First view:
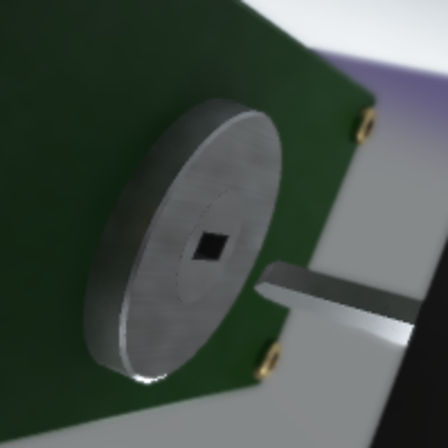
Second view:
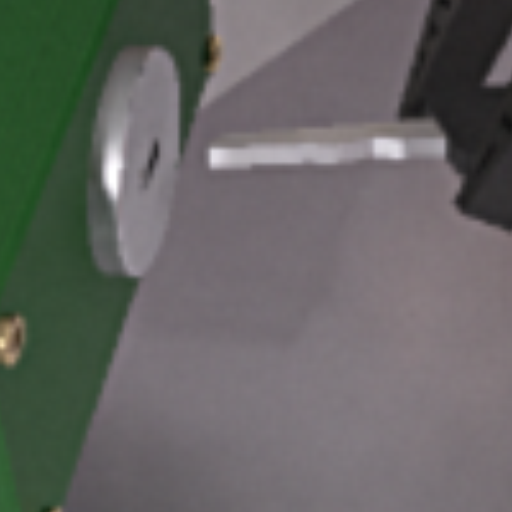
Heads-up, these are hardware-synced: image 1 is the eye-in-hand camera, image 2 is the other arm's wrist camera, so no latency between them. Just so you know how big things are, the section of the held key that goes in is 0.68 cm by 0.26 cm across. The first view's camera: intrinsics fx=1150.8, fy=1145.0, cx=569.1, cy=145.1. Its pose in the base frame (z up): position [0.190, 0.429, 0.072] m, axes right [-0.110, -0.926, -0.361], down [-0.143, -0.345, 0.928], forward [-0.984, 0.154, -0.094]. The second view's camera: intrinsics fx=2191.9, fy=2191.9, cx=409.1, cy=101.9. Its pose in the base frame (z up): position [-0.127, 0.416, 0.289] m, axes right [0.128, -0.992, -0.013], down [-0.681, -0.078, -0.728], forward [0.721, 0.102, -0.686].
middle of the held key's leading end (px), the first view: (265, 281)
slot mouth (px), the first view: (210, 246)
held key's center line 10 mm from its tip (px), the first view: (340, 303)
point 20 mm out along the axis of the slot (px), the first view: (382, 316)
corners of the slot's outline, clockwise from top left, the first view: (202, 231), (228, 235), (218, 261), (191, 259)
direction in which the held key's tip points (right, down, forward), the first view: [-0.87, -0.16, 0.46]
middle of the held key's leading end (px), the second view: (208, 154)
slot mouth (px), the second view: (152, 162)
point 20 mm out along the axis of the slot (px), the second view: (299, 178)
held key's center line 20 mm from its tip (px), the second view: (356, 143)
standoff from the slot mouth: 7.5 mm
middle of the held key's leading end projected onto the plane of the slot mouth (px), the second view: (154, 148)
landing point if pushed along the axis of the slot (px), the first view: (200, 255)
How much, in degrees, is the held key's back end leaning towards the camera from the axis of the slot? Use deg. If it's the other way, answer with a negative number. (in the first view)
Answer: 22
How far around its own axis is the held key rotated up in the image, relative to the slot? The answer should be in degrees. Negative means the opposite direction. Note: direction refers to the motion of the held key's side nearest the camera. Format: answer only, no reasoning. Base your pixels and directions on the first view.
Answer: 23
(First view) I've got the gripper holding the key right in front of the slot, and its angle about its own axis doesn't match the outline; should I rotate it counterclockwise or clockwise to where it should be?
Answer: Rotate it 23° counterclockwise.
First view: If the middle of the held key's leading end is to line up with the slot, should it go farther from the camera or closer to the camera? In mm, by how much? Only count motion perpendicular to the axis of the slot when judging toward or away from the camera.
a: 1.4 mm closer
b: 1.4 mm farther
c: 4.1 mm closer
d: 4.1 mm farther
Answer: b
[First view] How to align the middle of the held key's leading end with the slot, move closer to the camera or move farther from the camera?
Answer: farther
